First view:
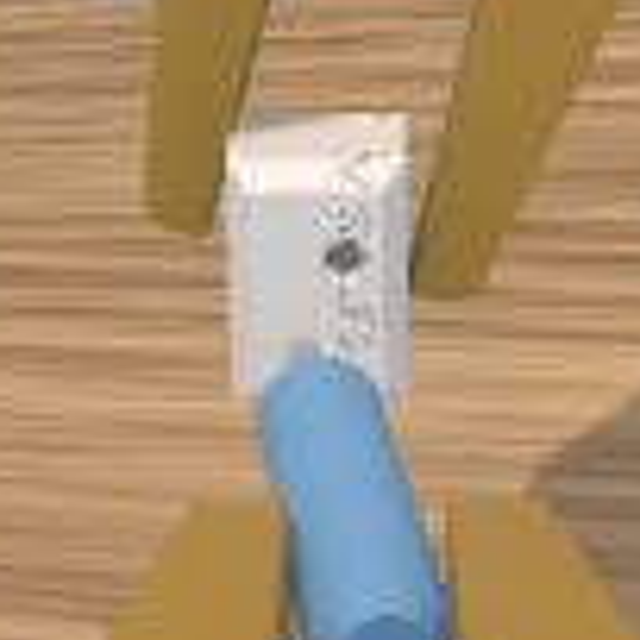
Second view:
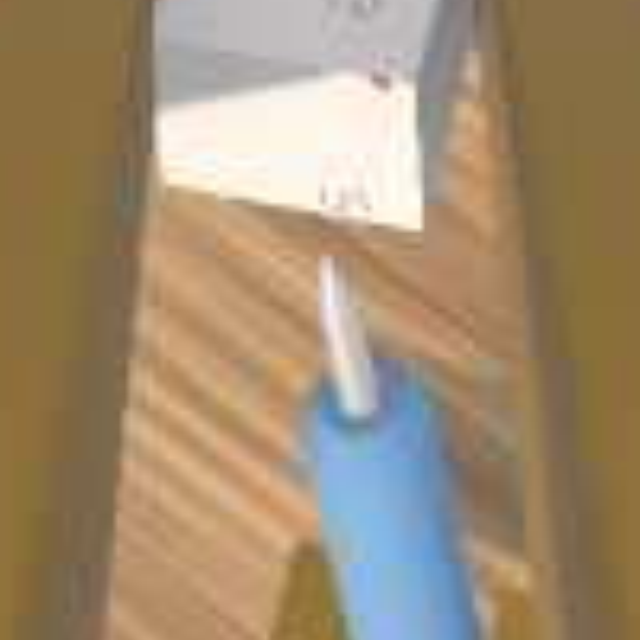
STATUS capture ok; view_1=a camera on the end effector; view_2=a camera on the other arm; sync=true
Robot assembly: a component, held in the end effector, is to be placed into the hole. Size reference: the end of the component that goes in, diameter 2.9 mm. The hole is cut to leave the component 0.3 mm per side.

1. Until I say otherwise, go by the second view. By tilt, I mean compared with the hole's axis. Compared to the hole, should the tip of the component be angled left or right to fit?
Right.
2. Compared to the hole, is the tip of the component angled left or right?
Left.
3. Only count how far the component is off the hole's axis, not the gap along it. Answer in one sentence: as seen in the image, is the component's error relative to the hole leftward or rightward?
Its error is leftward.
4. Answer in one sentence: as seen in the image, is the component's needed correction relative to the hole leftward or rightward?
Its needed correction is rightward.
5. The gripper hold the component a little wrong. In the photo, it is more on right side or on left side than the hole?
Left side
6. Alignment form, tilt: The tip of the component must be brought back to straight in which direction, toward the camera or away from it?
The tip must be brought back 5.2° toward the camera.
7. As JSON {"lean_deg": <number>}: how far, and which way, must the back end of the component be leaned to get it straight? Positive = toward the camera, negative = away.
{"lean_deg": -5.2}
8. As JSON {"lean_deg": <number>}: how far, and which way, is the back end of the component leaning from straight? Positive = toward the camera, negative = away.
{"lean_deg": 5.2}
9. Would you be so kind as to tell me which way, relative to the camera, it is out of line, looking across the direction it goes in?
Away from the camera
